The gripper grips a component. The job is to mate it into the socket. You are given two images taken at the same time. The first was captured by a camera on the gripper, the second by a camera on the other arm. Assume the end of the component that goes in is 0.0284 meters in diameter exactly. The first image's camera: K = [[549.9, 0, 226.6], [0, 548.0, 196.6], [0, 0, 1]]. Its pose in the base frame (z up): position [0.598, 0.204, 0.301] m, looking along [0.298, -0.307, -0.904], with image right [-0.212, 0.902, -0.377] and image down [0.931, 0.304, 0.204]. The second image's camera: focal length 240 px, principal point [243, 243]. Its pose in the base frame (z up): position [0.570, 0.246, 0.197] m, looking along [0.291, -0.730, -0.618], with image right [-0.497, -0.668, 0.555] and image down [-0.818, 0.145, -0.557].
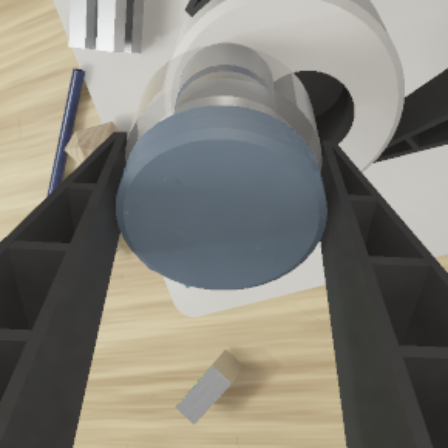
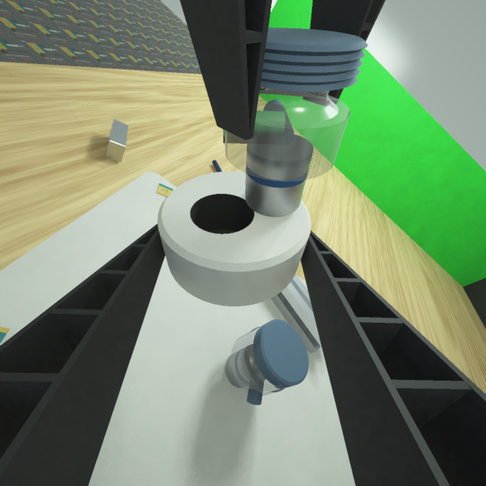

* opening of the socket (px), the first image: [304, 116]
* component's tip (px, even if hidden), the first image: [227, 85]
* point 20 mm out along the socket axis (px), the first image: [309, 149]
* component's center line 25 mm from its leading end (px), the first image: [225, 126]
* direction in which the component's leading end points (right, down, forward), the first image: [0.02, -0.61, 0.79]
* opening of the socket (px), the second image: [222, 211]
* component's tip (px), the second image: [272, 200]
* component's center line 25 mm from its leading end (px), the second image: [278, 153]
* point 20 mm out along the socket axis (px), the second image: [222, 174]
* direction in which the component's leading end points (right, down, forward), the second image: [-0.03, 0.69, 0.72]
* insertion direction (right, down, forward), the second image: [-0.06, 0.70, 0.72]
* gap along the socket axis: 1.3 mm
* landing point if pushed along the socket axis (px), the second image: [271, 202]
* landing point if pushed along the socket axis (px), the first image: [227, 83]

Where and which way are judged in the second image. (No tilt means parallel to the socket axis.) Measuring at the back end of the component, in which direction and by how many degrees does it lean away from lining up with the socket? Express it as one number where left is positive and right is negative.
+2°

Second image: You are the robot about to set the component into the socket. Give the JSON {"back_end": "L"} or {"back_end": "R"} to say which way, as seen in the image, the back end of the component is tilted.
{"back_end": "L"}

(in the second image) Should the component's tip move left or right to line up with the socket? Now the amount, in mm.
left, 24.3 mm

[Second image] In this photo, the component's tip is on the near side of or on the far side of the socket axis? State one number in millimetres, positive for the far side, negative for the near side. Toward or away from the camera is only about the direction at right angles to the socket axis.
+11.7

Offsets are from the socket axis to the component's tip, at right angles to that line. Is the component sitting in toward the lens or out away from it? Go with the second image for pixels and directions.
out

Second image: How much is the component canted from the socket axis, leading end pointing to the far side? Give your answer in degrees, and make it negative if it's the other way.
+1

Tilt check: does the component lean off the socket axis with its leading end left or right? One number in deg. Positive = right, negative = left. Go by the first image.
-2
